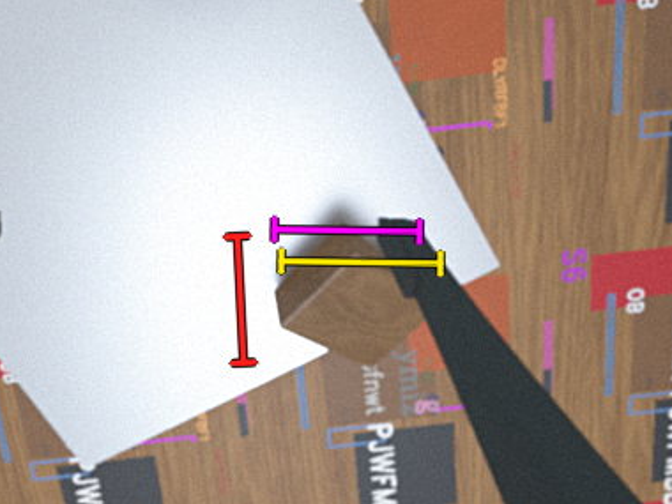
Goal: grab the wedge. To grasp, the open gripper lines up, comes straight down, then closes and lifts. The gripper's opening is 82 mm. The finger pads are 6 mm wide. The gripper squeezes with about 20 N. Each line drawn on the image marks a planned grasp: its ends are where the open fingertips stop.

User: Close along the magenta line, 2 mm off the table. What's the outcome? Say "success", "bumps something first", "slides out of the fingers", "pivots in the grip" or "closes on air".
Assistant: slides out of the fingers
